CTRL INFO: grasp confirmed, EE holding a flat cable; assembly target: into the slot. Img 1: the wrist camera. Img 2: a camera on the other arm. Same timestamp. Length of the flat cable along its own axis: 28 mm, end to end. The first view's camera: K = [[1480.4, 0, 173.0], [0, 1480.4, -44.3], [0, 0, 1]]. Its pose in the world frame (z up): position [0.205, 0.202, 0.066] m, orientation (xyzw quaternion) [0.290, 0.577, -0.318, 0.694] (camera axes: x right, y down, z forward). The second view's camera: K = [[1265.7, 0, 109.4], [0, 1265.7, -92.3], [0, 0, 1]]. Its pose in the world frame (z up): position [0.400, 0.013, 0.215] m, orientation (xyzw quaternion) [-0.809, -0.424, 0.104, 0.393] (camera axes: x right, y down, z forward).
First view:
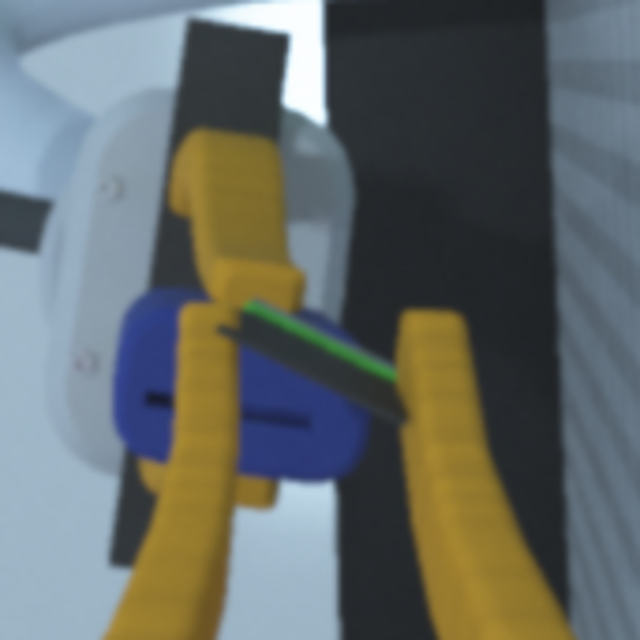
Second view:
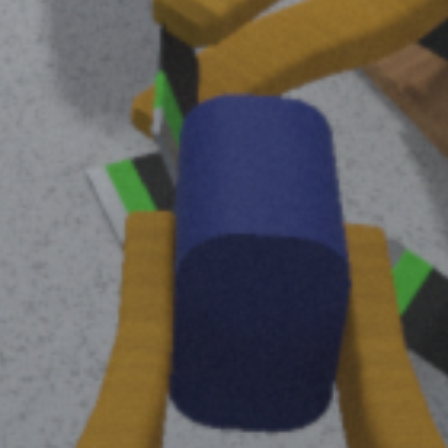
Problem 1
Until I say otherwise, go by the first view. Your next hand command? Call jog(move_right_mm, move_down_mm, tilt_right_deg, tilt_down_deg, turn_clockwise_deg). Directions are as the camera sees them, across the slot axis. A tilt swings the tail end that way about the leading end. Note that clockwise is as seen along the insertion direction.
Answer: jog(-10.7, 9.3, 12, 1, -17)

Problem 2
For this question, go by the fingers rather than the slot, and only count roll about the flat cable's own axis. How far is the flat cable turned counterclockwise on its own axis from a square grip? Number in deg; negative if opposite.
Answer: -23

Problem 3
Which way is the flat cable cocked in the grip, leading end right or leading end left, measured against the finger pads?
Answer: Right
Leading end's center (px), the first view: [332, 340]
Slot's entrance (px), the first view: [231, 410]
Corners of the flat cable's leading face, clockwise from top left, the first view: [256, 297], [415, 376], [411, 385], [252, 305]
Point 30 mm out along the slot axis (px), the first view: [252, 469]
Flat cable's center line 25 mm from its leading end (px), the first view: [312, 372]
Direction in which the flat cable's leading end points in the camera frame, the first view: [0.18, 0.13, 0.97]
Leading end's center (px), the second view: [174, 176]
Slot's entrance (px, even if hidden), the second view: [264, 179]
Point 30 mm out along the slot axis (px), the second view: [255, 34]
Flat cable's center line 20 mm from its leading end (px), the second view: [180, 62]
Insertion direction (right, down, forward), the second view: [-0.06, 0.51, -0.86]
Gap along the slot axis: 10 mm
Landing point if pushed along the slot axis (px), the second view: [173, 228]
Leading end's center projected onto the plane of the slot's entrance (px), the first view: [321, 329]

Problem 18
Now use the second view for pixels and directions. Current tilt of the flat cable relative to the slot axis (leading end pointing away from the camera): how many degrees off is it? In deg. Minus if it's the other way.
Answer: 12

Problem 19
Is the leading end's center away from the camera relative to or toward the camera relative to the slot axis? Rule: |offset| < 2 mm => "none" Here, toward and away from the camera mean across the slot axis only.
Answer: Away

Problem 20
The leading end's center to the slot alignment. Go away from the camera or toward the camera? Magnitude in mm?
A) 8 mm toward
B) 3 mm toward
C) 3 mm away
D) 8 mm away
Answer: A
